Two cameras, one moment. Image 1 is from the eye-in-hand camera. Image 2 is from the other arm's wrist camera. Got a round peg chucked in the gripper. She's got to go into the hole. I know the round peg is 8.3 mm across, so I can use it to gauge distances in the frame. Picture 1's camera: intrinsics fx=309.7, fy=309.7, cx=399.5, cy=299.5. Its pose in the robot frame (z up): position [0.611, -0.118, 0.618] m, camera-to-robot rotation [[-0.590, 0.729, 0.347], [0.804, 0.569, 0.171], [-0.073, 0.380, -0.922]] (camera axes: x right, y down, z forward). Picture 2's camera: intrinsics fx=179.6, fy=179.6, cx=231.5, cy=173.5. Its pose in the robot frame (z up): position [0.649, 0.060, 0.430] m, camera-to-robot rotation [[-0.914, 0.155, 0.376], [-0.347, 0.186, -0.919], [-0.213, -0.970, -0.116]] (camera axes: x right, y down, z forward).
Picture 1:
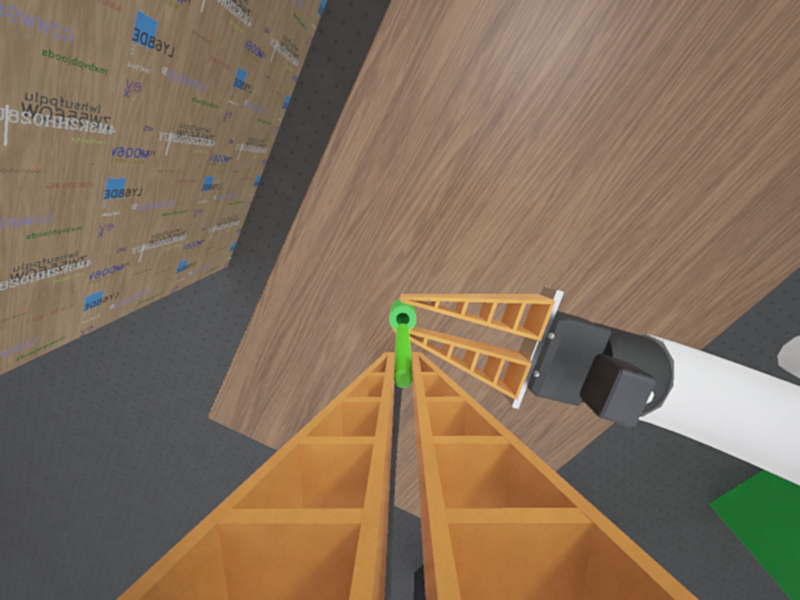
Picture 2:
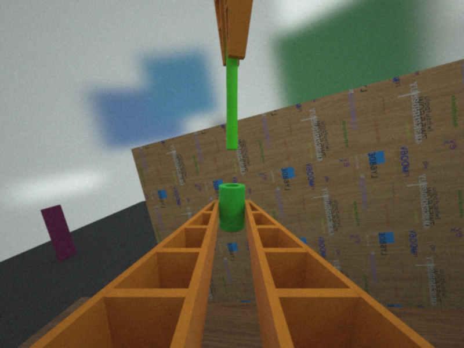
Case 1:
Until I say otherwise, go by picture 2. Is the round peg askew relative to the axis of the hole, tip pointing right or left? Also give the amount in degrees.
0 degrees
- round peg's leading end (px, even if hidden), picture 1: x=402, y=329
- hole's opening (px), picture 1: x=402, y=319
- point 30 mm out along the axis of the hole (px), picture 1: x=402, y=330
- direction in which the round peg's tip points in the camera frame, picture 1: [0.01, -0.19, 0.98]
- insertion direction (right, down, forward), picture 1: [0.01, -0.19, 0.98]
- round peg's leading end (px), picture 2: x=232, y=150
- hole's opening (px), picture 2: x=232, y=185
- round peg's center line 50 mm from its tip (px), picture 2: x=232, y=81
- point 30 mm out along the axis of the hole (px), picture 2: x=232, y=146
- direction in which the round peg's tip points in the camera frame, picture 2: [0.00, 0.99, 0.13]
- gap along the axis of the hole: 2.7 cm
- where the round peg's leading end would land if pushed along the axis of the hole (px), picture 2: x=232, y=185
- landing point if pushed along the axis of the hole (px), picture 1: x=402, y=319
